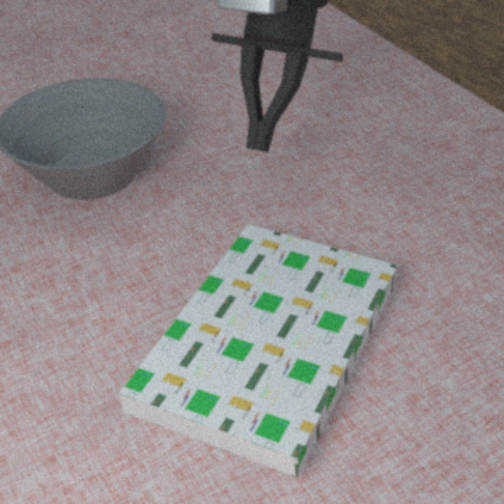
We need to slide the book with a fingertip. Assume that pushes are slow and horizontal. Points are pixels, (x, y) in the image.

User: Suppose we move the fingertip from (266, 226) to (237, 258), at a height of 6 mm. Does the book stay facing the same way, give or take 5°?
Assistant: No.
